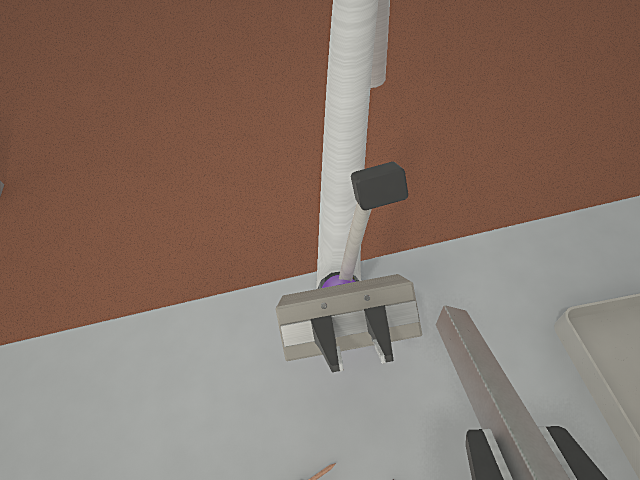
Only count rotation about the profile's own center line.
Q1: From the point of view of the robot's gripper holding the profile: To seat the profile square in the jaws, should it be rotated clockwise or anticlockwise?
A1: Anticlockwise
